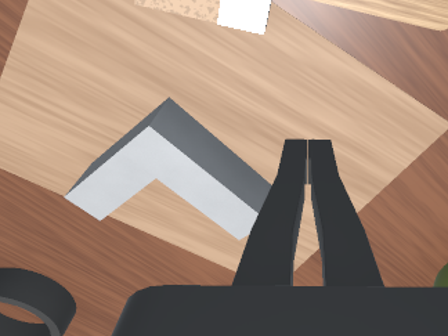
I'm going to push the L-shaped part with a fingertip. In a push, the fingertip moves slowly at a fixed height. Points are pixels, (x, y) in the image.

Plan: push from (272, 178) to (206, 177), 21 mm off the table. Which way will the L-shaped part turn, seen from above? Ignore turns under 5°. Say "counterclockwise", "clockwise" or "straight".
clockwise
